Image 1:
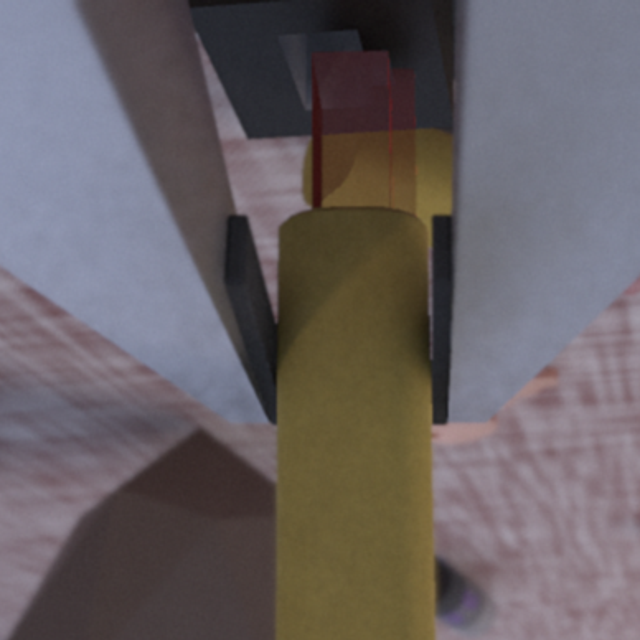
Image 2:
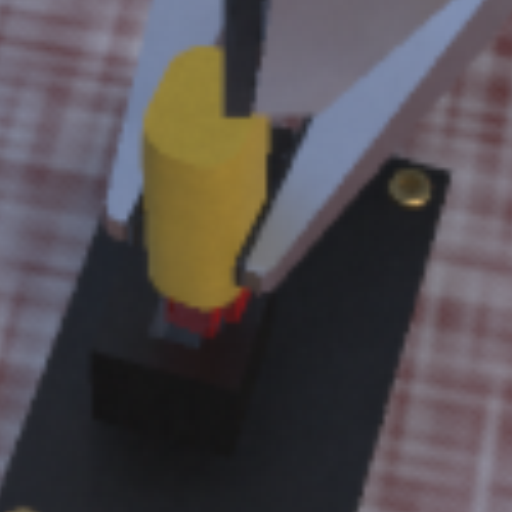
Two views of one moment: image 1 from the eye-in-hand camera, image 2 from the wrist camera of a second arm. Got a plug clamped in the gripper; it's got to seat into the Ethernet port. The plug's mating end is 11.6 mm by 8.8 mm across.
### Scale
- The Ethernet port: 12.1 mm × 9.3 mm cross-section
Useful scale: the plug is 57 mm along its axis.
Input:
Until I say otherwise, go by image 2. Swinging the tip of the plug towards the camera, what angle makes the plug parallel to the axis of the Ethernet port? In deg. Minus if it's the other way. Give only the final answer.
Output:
6.2
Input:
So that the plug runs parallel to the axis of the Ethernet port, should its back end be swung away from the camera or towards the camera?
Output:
away
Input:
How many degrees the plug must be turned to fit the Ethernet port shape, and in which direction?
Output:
6.5° counterclockwise
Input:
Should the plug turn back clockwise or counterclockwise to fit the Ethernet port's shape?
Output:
counterclockwise
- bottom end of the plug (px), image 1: (353, 80)
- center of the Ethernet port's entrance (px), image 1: (329, 72)
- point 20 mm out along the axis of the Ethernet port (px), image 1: (325, 270)
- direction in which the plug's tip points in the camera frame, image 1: [-0.02, -0.98, 0.19]
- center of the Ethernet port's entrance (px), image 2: (186, 303)
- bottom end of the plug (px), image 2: (206, 294)
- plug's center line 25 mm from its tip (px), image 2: (205, 219)
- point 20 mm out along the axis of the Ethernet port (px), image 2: (189, 230)
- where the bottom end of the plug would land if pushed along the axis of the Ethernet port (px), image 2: (205, 301)
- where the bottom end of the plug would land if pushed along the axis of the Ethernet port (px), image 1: (354, 62)
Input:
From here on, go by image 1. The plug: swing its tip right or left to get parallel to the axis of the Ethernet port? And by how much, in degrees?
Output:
1.3° right
